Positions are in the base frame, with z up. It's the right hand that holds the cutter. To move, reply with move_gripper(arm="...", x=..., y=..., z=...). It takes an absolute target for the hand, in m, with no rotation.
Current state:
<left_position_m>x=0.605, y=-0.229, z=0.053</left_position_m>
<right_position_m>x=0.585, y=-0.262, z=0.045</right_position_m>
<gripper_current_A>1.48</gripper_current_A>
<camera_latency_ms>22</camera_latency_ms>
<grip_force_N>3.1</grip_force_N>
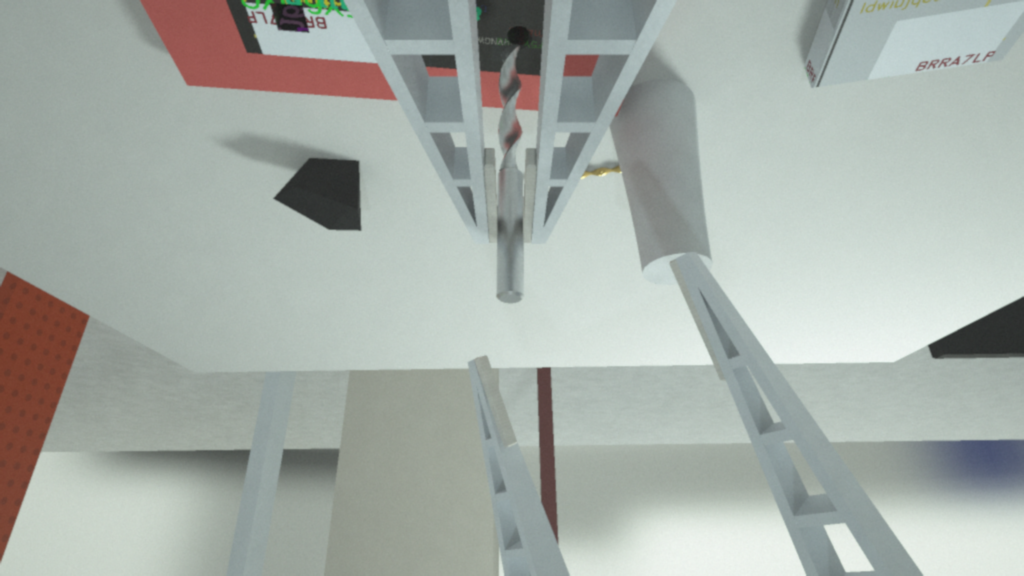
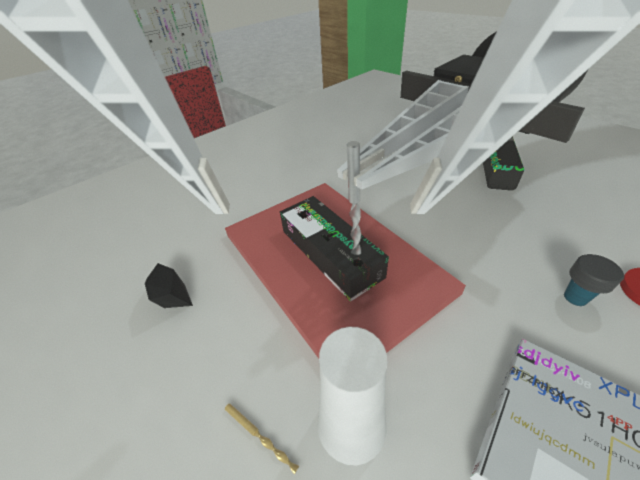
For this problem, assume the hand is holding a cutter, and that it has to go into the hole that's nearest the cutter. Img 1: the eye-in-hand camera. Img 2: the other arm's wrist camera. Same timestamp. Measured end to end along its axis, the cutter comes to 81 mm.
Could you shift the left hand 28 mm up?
move_gripper(arm="left", x=0.605, y=-0.229, z=0.081)

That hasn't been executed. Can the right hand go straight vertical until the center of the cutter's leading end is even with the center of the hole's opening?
move_gripper(arm="right", x=0.585, y=-0.262, z=0.038)
